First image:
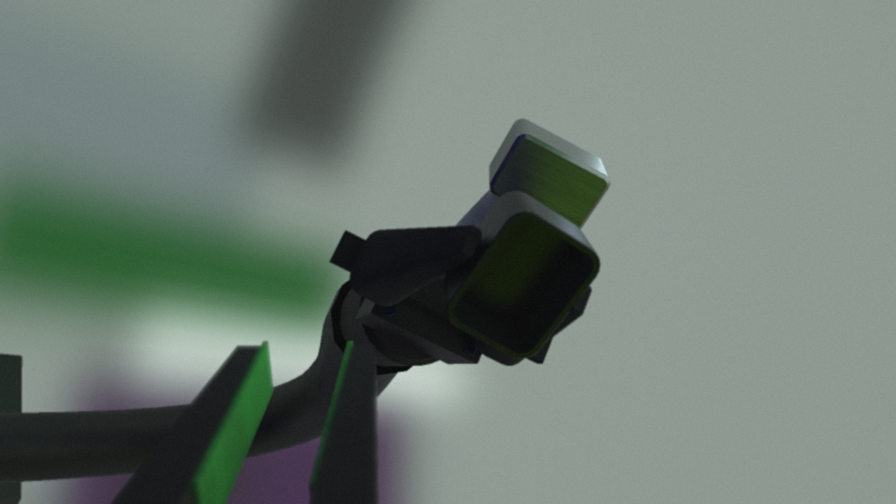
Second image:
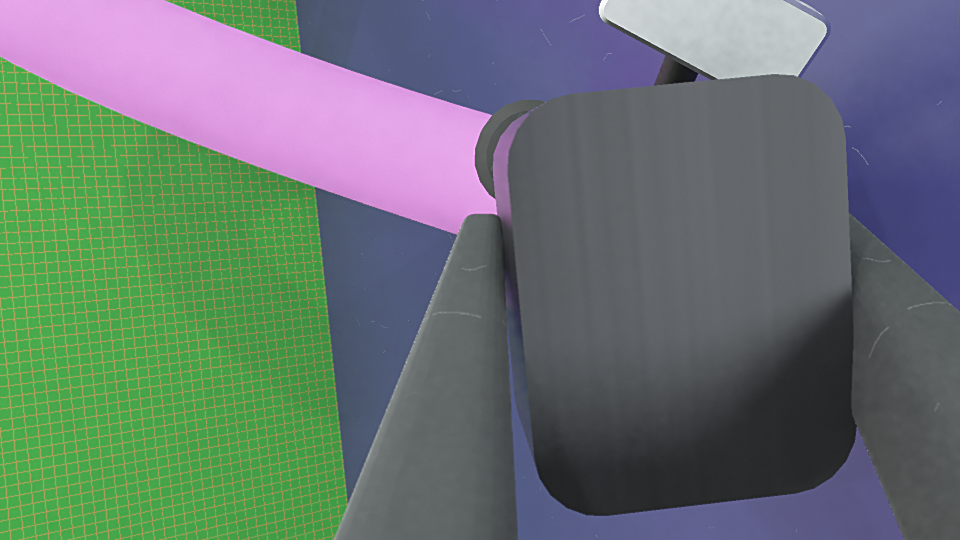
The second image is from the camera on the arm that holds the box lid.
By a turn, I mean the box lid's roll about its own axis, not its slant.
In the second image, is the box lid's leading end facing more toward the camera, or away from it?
Away
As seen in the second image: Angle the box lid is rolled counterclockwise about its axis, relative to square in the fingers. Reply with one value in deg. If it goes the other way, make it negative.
5
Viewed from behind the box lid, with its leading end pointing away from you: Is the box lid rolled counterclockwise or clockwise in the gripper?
Counterclockwise
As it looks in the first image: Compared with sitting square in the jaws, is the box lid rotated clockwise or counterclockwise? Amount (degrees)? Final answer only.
Clockwise, 5°
